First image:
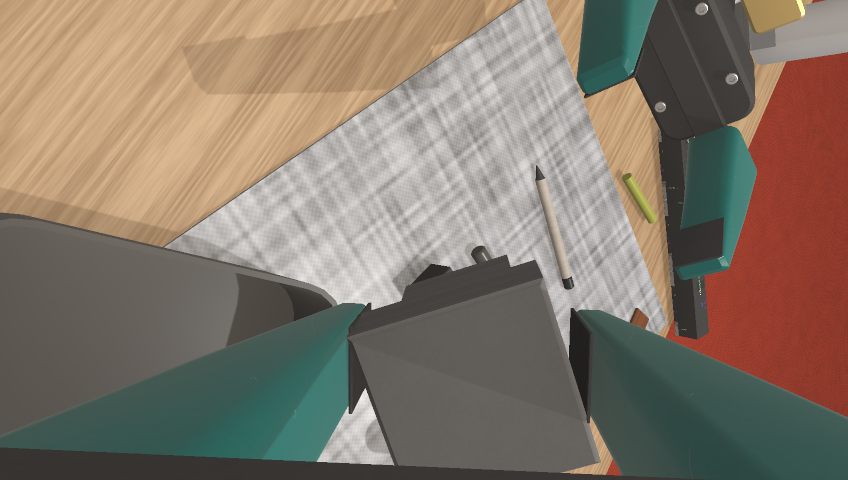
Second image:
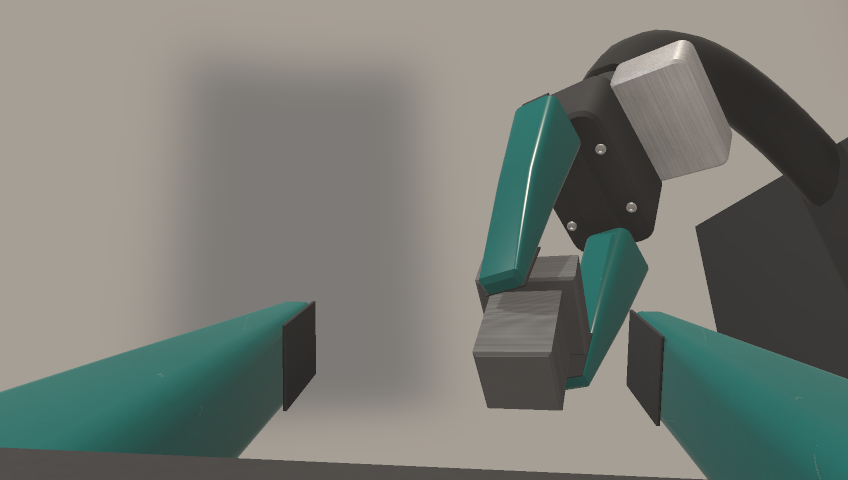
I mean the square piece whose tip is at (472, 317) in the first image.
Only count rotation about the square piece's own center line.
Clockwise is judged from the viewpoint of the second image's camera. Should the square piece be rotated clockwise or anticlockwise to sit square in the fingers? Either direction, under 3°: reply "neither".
Anticlockwise
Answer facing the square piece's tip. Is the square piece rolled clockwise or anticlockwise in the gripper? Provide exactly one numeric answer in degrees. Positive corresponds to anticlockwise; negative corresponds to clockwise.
-19
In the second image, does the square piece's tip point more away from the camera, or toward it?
Toward
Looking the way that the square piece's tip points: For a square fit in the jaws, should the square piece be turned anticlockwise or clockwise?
Clockwise
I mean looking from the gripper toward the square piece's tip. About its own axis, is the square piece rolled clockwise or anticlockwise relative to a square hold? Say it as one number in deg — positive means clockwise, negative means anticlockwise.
-19
